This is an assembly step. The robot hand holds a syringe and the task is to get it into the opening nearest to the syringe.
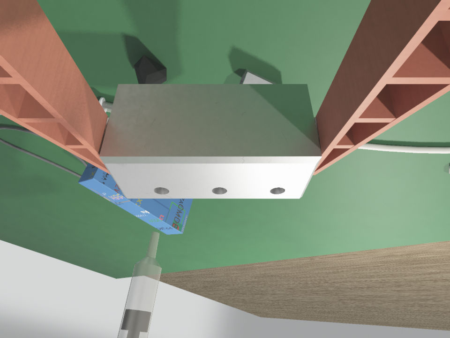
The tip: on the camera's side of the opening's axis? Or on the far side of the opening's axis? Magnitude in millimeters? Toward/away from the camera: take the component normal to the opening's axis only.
0.6 mm to the far side

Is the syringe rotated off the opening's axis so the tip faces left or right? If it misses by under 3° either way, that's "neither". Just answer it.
right

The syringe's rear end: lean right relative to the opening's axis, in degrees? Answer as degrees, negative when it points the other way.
-5

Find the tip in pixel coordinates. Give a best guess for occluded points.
(155, 232)

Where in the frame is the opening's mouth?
(161, 190)

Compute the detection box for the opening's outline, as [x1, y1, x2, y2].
[153, 187, 169, 194]

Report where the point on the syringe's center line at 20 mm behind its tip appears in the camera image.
(143, 288)

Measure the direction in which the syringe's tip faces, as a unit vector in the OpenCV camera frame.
[0.10, -0.87, 0.49]

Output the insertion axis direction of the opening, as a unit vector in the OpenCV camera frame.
[0.00, -0.85, 0.52]

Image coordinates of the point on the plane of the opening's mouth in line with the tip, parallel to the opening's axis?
(160, 191)
